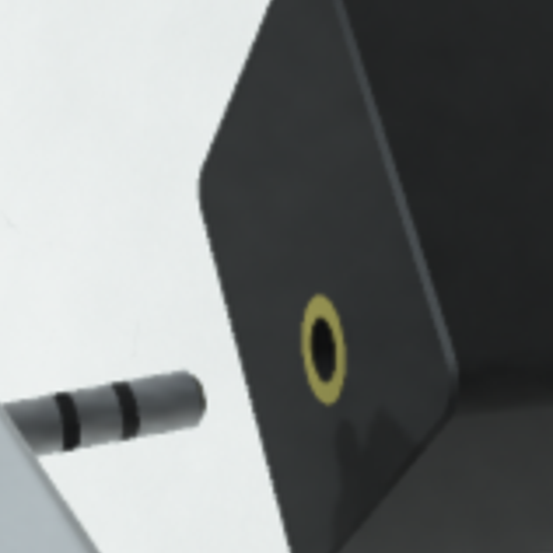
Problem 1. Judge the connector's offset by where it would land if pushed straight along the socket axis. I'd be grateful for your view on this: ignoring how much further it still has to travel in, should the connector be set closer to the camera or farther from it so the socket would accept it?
farther

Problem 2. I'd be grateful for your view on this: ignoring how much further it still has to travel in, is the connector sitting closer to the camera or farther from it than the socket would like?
closer

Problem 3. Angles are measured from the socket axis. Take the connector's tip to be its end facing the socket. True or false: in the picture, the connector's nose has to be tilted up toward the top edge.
False

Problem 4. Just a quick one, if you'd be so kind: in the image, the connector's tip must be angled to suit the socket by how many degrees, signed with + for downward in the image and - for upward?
+4°

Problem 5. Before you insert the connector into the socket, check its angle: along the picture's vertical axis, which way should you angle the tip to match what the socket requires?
Down

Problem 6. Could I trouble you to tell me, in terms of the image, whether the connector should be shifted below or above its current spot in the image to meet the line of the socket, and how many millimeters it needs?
Above, 2 mm
